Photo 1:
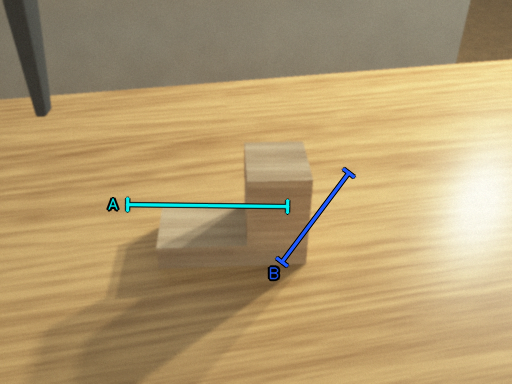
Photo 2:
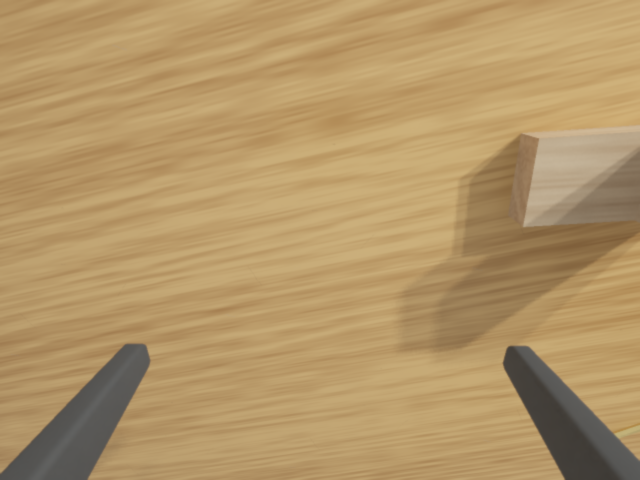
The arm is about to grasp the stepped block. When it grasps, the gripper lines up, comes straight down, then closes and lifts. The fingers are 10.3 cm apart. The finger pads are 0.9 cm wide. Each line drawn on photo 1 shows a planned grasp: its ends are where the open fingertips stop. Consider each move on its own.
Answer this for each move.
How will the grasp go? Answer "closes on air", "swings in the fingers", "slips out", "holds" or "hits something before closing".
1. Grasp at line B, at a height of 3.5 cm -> slips out
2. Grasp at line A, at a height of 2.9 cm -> hits something before closing
